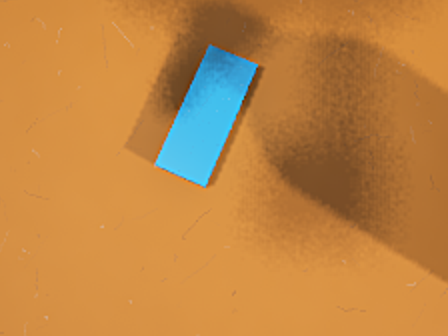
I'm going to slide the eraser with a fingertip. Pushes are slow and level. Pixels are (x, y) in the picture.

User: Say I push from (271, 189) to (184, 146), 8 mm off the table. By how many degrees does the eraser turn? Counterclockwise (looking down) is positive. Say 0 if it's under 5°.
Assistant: -39
